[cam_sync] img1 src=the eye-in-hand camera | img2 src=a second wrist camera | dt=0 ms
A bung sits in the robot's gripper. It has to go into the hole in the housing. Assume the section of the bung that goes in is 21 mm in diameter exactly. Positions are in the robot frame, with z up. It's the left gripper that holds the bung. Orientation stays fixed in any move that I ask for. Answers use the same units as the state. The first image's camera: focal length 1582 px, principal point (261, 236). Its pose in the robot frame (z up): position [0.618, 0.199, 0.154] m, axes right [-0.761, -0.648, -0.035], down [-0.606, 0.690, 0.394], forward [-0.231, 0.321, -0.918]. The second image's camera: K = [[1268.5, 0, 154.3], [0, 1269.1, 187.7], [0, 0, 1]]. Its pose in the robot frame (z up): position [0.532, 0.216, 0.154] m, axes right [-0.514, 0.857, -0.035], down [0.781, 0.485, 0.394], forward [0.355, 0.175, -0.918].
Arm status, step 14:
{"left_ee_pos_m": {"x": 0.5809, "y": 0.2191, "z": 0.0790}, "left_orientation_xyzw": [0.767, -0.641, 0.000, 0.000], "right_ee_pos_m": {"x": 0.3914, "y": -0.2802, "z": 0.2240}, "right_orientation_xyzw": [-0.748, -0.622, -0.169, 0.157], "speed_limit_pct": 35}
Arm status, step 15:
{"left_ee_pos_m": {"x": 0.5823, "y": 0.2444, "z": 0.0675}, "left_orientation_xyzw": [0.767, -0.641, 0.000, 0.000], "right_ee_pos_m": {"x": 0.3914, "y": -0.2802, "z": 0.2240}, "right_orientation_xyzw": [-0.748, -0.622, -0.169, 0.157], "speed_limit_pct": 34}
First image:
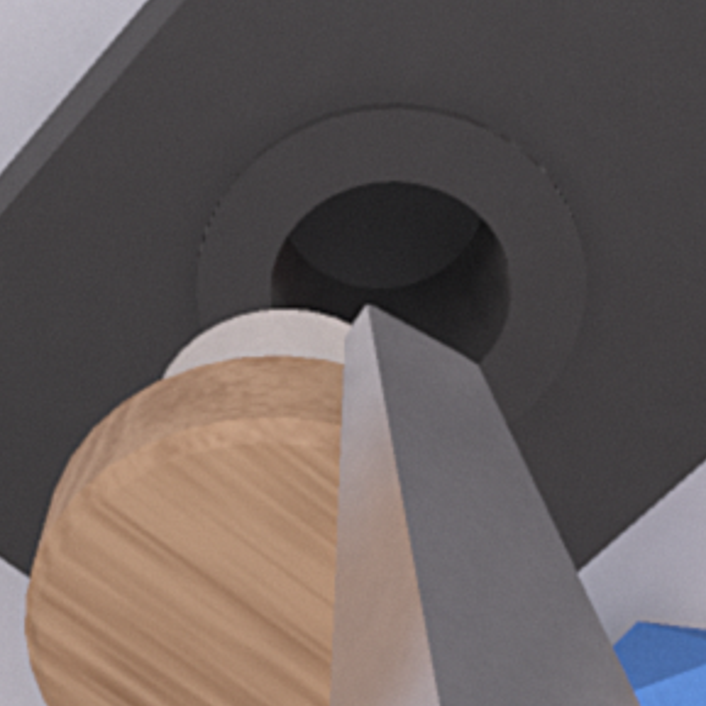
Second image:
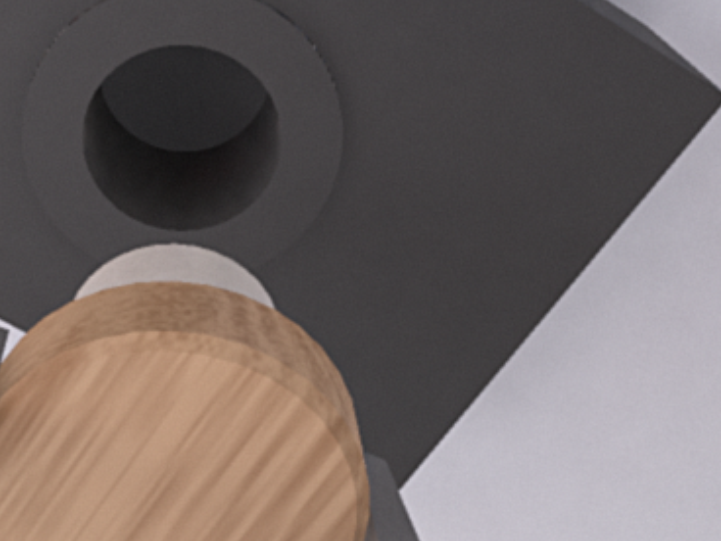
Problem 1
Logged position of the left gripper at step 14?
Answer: {"x": 0.5809, "y": 0.2191, "z": 0.0790}

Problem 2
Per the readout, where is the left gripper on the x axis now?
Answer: 0.5823 m

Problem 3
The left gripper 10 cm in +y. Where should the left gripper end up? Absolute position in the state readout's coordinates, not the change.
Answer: {"x": 0.5823, "y": 0.3444, "z": 0.0675}

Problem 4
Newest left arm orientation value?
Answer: [0.767, -0.641, 0.000, 0.000]
